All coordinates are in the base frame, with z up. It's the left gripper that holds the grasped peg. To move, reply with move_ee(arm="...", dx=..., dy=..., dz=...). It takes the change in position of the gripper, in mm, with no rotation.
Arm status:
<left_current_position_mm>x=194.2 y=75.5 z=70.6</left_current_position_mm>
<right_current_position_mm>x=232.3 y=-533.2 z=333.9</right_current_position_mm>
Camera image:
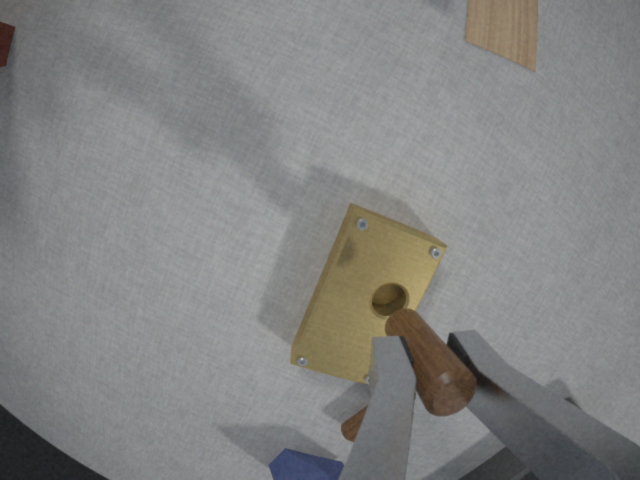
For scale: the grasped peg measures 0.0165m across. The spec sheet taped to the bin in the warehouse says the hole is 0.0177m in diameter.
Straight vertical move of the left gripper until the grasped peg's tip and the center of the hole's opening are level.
move_ee(arm="left", dx=0.0, dy=0.0, dz=-23.6)
